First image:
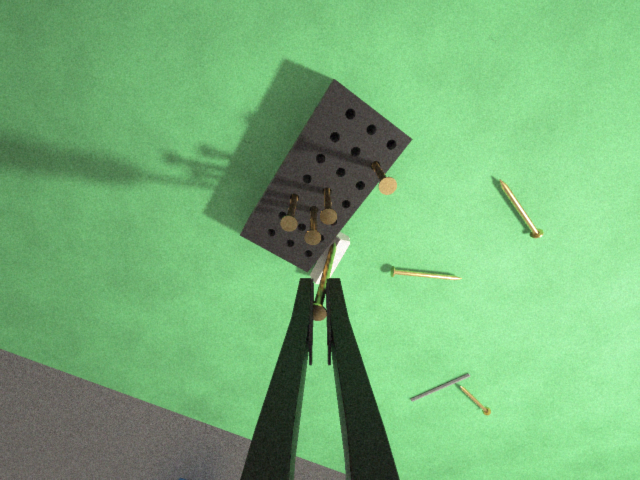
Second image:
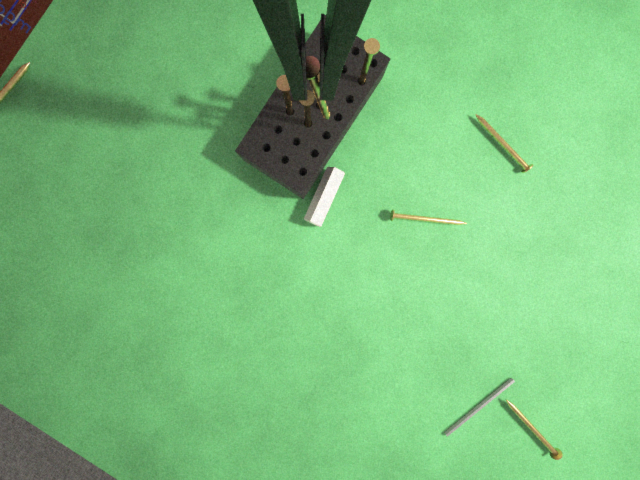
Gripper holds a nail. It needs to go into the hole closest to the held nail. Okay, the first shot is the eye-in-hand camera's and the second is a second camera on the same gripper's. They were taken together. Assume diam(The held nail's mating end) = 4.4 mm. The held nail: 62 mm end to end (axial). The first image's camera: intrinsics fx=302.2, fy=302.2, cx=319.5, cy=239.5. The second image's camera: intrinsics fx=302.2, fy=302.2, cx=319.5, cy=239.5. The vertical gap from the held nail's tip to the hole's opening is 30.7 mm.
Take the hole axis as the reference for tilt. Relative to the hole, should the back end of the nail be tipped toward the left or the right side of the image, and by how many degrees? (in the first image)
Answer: Toward the right side, 10 degrees
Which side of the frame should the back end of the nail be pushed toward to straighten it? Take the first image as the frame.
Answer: Right
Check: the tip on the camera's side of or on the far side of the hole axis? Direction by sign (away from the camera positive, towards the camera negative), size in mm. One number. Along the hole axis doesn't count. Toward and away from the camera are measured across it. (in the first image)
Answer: 0.0
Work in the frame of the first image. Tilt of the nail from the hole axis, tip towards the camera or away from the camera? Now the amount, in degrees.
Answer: 0 degrees
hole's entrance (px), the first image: (332,221)
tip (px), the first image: (334,242)
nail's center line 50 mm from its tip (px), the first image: (320,295)
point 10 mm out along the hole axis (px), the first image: (333,227)
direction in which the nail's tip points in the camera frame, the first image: [0.17, -0.49, 0.85]
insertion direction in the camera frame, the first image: [0.00, -0.48, 0.88]
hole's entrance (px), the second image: (326,135)
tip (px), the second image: (327,119)
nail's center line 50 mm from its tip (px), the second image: (314,81)
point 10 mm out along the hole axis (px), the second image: (326,130)
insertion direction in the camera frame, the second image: [-0.02, -0.01, 1.00]
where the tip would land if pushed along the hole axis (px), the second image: (326,135)
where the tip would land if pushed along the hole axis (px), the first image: (332,221)
